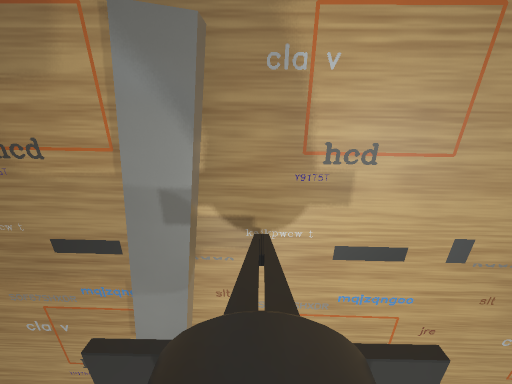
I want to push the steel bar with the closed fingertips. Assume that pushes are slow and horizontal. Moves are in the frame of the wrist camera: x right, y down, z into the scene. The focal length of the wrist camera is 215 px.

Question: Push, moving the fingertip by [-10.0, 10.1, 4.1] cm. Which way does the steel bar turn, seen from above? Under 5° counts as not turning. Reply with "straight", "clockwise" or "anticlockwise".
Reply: clockwise
